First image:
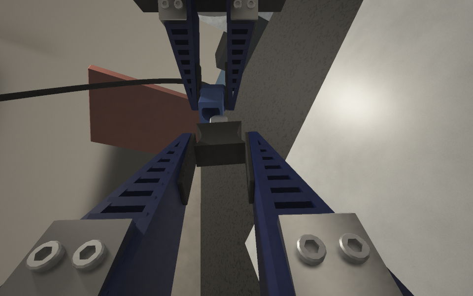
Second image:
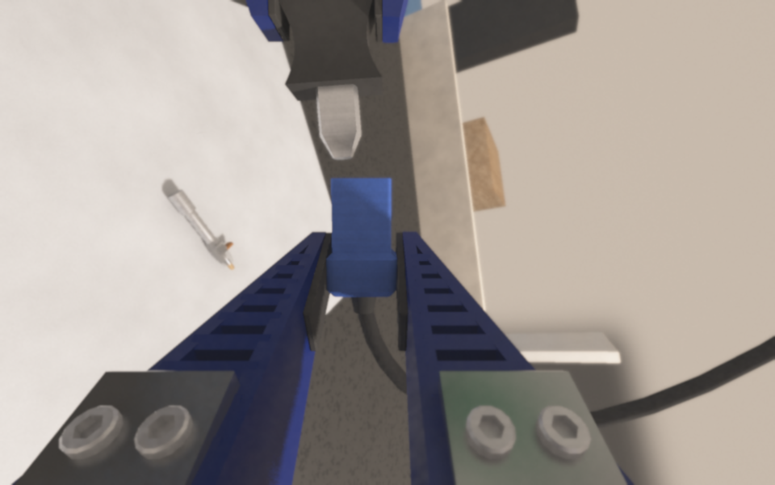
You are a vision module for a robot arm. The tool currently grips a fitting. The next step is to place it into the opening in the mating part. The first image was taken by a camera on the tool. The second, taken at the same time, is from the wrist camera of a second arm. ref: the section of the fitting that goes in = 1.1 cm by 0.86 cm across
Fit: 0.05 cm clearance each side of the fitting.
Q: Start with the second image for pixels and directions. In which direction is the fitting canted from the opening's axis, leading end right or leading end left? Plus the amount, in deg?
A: Right, 4 degrees
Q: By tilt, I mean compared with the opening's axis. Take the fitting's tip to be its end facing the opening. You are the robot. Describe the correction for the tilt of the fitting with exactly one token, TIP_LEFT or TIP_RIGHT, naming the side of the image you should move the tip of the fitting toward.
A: TIP_LEFT
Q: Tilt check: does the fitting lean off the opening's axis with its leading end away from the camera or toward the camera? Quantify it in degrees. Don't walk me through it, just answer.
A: Toward, 1 degree
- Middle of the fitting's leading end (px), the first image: [218, 117]
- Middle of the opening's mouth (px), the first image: [210, 113]
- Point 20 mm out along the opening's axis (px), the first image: [208, 129]
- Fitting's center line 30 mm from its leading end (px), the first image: [220, 145]
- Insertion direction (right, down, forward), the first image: [-0.02, -0.59, 0.81]
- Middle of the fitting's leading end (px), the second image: [342, 157]
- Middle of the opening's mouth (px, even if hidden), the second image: [362, 181]
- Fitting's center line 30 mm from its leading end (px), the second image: [332, 40]
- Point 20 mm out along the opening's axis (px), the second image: [362, 104]
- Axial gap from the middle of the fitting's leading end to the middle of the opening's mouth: 6.1 mm
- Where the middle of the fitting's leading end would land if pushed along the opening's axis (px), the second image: [343, 180]
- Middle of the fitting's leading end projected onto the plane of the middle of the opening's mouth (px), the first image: [219, 112]
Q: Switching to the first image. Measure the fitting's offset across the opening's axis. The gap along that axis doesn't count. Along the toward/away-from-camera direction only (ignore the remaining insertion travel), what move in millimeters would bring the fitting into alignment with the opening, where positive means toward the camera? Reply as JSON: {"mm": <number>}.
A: {"mm": -1.4}
